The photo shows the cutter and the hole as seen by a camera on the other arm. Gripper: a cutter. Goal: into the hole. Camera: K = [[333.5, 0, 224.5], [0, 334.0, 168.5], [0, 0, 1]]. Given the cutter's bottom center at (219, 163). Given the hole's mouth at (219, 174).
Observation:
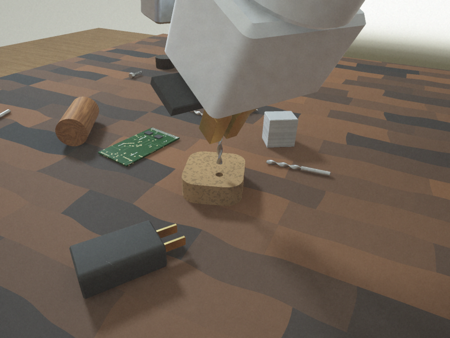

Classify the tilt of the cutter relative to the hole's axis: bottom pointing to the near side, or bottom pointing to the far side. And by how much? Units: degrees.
0°

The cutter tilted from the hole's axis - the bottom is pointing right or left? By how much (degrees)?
0°

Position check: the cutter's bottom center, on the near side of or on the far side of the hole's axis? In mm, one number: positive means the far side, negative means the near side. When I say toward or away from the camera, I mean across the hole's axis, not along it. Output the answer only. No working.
0

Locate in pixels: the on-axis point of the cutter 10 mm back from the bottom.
(219, 152)

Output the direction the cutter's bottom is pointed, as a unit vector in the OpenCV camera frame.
[-0.03, 0.85, 0.53]

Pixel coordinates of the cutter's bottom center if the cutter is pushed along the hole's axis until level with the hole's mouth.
(219, 174)
